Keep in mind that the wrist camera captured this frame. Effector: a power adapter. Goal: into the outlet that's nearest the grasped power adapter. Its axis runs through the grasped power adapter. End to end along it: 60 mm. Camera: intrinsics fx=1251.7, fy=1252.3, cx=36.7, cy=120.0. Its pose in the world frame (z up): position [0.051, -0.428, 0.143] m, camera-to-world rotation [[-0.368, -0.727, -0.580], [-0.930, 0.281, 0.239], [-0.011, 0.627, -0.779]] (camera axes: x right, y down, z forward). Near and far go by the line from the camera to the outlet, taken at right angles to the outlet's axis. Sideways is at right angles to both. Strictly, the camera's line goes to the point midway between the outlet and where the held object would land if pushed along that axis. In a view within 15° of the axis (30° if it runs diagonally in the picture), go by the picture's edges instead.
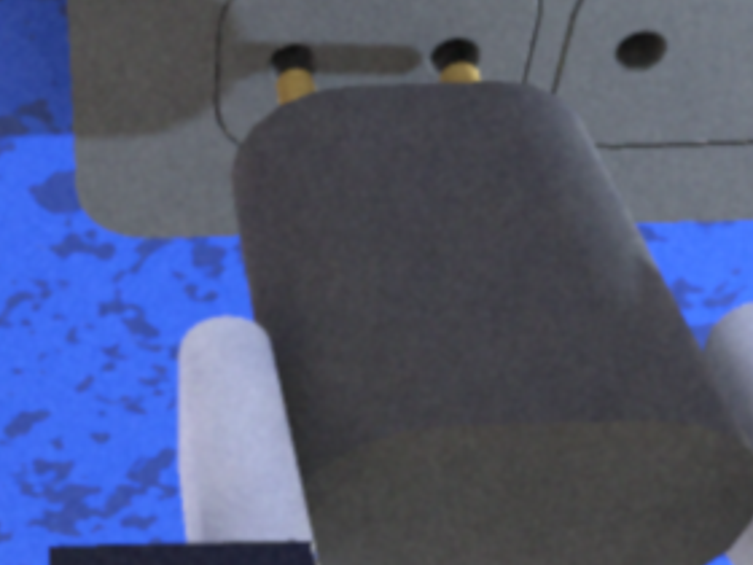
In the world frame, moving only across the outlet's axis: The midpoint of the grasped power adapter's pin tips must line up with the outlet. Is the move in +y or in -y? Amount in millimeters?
0.4 mm -y
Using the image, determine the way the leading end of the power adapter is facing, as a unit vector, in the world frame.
[0.00, 0.00, -1.00]
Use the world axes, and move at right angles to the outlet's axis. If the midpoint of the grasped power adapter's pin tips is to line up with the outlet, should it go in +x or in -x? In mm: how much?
0.2 mm +x
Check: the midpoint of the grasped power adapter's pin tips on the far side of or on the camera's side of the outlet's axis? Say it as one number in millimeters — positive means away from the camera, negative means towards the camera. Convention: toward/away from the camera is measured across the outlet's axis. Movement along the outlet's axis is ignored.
0.2
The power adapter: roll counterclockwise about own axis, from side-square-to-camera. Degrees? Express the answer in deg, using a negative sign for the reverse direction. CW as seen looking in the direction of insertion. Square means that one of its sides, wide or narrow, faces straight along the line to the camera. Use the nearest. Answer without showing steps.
-21
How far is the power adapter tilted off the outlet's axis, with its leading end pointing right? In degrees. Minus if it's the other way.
0
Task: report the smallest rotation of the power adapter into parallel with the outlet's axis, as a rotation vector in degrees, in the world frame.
[0, 0, 0]
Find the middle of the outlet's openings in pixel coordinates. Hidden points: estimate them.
(372, 61)
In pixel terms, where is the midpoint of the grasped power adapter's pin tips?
(375, 78)
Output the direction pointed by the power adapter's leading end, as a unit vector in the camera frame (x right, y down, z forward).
[0.01, -0.62, 0.78]
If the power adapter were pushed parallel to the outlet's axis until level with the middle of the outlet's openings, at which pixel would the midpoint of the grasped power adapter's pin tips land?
(370, 63)
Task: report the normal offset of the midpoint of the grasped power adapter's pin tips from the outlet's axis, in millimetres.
0.4
